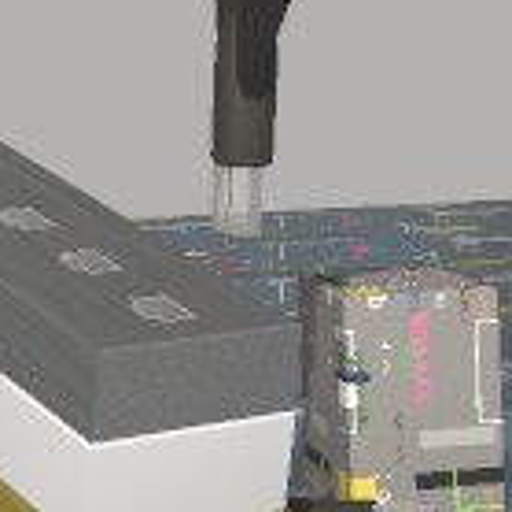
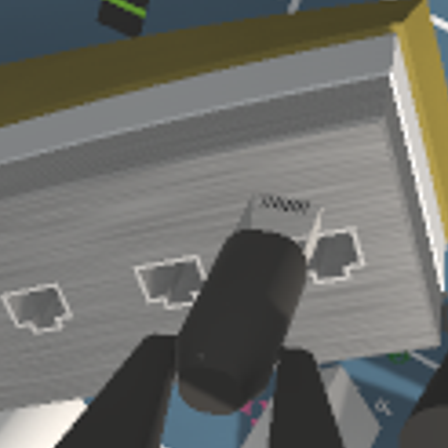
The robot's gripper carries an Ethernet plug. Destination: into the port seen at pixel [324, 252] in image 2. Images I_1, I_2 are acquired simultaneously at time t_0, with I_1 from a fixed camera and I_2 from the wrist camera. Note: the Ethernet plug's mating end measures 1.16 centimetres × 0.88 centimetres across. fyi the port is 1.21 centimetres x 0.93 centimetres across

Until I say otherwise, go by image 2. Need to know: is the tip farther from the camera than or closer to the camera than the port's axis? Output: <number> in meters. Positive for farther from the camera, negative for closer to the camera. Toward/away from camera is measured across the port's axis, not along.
-0.016

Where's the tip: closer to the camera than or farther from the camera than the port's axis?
Closer

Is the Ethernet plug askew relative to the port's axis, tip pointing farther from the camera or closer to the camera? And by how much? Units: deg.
3° closer

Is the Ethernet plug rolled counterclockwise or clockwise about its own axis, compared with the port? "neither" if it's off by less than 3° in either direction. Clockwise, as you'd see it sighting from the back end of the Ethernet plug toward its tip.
Clockwise

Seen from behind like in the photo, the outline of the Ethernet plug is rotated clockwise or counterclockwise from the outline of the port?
clockwise

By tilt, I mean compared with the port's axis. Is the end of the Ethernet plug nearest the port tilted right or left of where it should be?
right

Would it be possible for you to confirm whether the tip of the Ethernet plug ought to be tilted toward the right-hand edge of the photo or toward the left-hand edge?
It ought to be tilted toward the left-hand edge.

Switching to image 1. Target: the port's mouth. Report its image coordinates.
(163, 308)

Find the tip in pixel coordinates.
(238, 229)

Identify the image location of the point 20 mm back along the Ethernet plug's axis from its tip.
(242, 138)

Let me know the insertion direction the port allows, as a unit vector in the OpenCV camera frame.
[-0.09, 0.94, 0.33]

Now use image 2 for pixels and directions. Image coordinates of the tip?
(286, 214)

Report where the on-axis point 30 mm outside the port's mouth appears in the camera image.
(305, 347)

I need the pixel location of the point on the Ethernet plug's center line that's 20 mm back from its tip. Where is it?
(257, 281)

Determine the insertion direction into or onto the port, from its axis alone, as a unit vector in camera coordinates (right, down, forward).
[0.12, -0.66, 0.74]

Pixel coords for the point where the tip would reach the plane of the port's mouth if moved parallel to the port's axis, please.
(298, 171)

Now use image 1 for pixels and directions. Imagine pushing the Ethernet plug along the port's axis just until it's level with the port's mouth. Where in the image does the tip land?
(231, 299)
